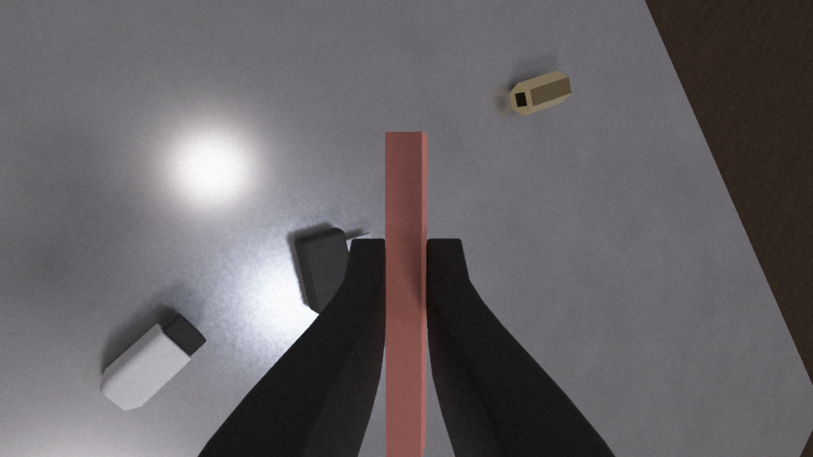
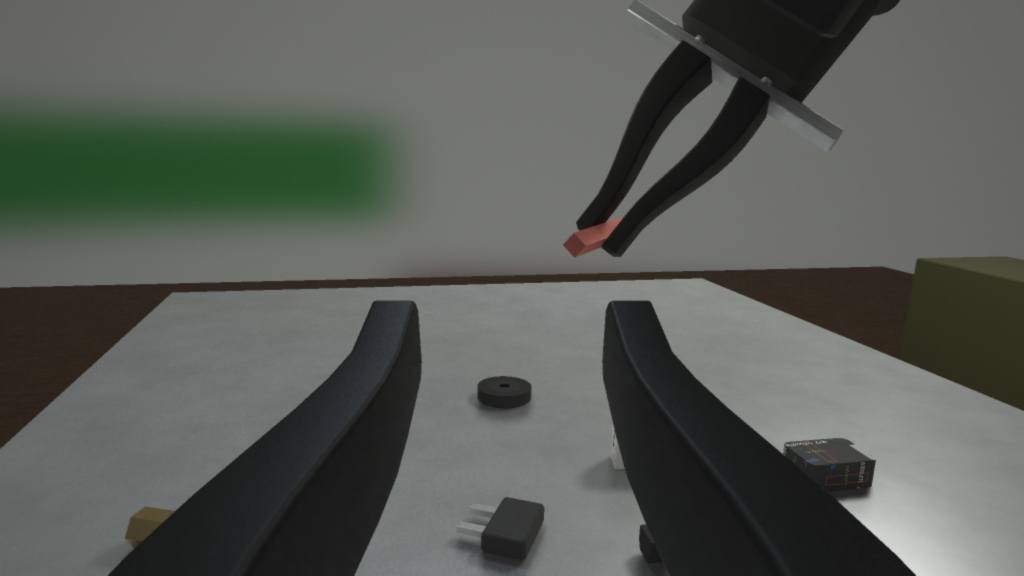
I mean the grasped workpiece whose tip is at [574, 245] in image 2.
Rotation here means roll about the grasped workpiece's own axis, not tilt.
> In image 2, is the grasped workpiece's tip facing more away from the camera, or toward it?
toward
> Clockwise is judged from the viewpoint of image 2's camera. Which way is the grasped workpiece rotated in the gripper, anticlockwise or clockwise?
clockwise
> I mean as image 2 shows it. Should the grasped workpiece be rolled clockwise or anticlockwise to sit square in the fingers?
anticlockwise
